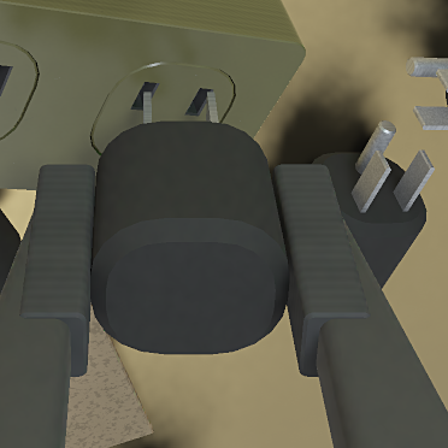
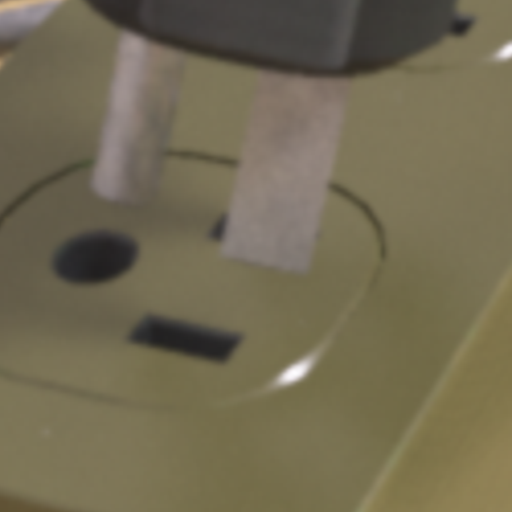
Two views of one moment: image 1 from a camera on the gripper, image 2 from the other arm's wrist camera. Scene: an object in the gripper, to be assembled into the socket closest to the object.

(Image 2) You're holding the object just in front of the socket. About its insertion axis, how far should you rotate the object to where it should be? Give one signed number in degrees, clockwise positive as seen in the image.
+20°

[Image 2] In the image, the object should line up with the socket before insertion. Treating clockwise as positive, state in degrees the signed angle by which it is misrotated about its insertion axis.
-20°

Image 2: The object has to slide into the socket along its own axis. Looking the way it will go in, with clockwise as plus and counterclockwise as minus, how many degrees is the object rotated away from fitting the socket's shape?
-20°

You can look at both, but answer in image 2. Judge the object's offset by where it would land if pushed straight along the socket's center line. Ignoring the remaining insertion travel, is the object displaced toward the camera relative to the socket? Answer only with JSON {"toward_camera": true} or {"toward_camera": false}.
{"toward_camera": true}

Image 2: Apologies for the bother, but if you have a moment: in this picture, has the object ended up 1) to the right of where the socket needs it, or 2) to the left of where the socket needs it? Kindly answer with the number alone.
1

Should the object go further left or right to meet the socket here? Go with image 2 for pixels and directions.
left

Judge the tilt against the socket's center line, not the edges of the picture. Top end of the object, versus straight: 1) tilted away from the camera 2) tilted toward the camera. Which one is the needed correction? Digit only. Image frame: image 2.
2

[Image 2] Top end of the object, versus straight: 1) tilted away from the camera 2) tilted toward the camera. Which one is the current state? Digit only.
1

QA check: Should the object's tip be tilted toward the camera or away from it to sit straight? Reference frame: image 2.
The tip should be tilted 9° away from the camera.

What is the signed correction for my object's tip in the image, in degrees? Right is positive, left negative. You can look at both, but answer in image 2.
18°
